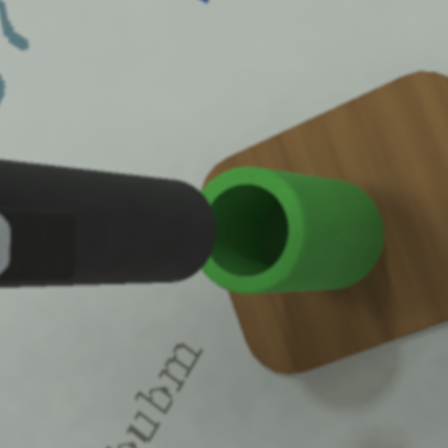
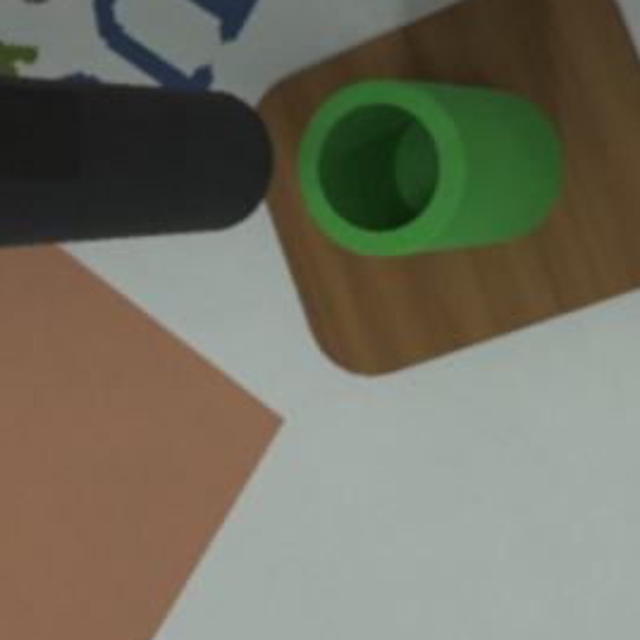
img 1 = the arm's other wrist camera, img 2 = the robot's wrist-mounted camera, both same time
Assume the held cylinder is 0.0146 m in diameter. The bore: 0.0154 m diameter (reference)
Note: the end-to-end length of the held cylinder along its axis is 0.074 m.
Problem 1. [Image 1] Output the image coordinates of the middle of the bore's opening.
[245, 230]
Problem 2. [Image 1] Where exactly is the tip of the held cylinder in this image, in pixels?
[172, 231]
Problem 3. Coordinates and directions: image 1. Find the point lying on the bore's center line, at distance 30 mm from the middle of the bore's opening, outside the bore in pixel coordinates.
[161, 226]
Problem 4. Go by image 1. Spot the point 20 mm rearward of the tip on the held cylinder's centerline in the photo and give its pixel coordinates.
[101, 228]
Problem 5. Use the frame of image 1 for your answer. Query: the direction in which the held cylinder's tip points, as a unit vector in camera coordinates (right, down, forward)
[0.52, 0.01, 0.85]
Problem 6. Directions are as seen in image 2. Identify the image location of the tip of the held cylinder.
[213, 160]
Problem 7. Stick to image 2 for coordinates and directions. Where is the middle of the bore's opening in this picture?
[377, 167]
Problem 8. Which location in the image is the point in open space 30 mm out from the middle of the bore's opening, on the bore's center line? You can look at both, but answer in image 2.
[269, 168]
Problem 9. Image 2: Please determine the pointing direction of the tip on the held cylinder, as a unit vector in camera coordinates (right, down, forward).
[0.52, 0.01, 0.85]
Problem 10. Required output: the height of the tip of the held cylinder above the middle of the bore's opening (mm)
35 mm
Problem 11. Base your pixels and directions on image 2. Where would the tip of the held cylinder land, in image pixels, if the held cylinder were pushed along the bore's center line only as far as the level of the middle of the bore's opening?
[345, 160]
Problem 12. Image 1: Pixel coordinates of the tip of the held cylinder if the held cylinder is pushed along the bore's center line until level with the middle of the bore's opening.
[268, 235]
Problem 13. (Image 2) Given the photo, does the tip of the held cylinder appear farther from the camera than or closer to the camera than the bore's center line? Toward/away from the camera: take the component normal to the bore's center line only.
Farther
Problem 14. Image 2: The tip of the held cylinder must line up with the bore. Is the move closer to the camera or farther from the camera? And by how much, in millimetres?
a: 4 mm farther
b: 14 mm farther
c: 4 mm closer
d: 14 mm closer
c
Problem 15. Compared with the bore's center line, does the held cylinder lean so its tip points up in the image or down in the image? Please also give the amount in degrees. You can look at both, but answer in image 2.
0 degrees
